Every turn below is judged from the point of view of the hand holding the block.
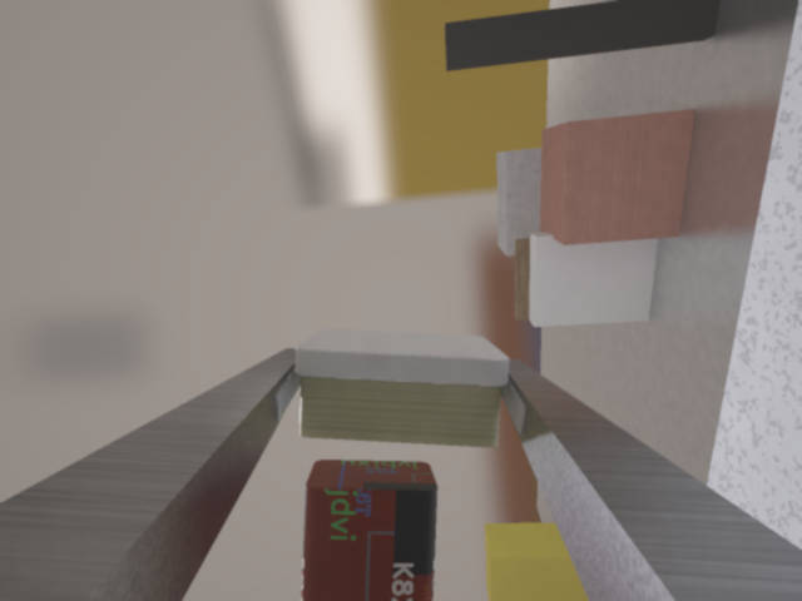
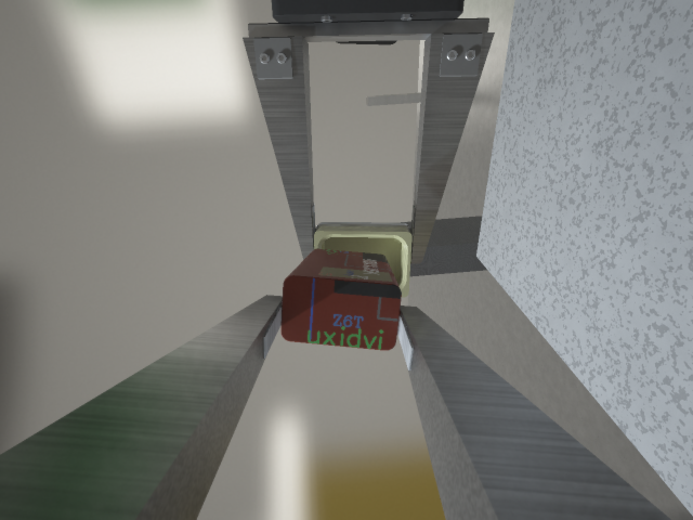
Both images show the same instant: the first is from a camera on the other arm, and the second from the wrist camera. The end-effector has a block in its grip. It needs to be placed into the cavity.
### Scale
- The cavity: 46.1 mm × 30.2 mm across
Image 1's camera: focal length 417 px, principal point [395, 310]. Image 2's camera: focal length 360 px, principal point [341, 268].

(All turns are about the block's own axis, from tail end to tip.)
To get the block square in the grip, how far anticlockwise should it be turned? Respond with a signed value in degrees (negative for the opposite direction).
0

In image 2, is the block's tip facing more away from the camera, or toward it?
Away
